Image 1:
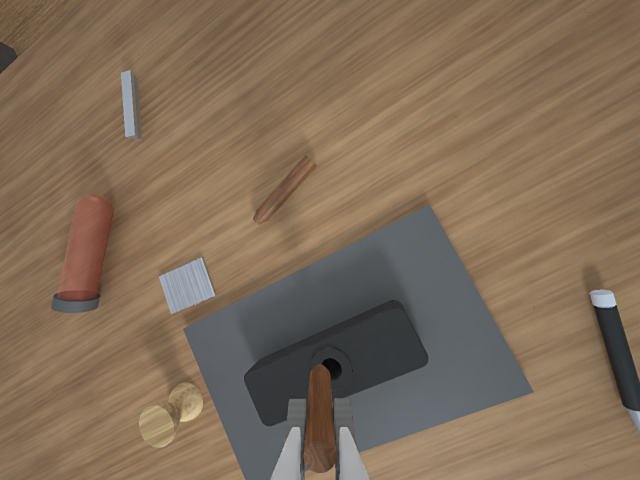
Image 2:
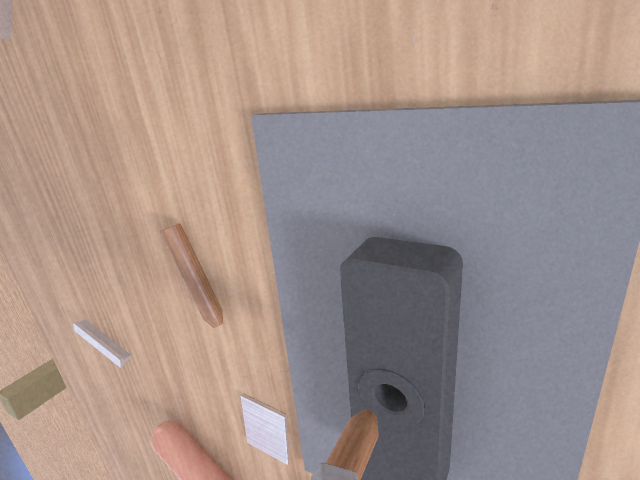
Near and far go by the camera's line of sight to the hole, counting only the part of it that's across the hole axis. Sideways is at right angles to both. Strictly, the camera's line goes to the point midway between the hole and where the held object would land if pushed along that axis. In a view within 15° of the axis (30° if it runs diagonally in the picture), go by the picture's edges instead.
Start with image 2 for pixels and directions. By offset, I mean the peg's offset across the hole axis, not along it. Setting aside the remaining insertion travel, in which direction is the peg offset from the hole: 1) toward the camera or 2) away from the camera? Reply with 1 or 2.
2
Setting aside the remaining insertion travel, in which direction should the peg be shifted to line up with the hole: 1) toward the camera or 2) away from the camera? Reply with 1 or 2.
1
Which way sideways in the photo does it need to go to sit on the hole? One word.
right
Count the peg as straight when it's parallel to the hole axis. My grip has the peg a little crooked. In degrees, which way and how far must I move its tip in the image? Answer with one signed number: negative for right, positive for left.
-2°
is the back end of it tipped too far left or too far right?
right
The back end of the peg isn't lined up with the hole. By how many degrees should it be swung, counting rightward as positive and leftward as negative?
-2°
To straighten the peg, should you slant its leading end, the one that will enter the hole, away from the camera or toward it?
toward
